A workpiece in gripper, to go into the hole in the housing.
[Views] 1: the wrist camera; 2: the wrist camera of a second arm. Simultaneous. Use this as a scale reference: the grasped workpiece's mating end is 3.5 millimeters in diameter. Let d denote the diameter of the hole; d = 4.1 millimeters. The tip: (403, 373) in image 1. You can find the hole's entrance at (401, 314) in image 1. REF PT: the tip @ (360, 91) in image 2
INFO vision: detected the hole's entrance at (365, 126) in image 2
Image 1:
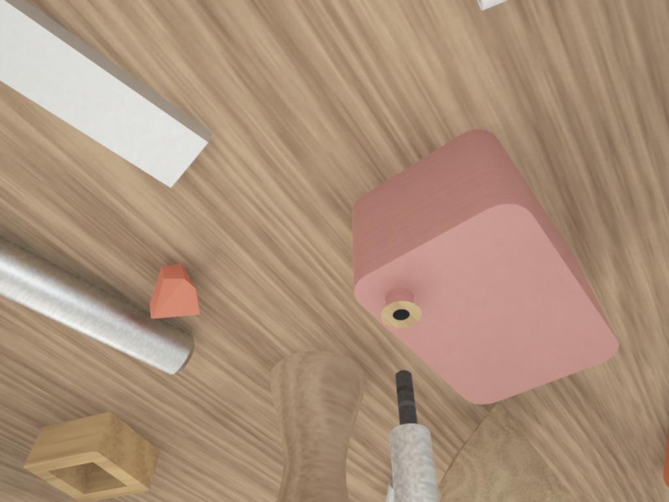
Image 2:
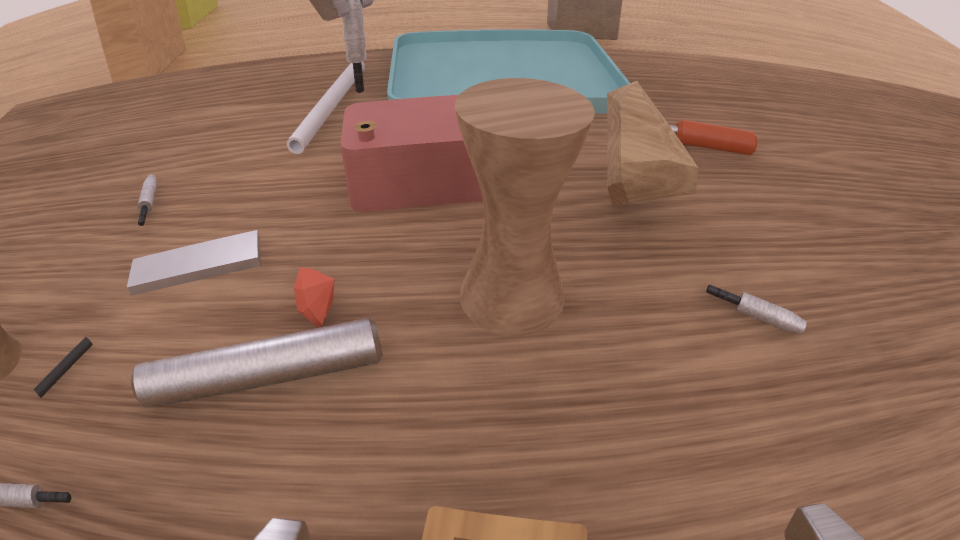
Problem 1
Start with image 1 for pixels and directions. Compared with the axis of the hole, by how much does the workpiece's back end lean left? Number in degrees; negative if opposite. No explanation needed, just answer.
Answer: 0
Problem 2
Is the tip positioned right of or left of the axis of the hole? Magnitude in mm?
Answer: 1 mm left
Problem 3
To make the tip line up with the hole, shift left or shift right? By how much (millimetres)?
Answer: 1 mm right
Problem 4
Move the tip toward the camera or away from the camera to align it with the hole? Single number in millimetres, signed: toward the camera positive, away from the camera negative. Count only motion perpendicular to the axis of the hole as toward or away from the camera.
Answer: 0
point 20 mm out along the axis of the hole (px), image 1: (409, 387)
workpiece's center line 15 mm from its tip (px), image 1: (410, 439)
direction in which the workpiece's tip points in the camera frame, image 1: [0.01, -0.66, 0.75]
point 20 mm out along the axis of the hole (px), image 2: (360, 82)
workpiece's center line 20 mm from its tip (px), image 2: (355, 45)
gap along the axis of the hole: 16 mm
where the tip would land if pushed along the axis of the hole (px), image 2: (364, 127)
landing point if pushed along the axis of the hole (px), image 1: (397, 315)
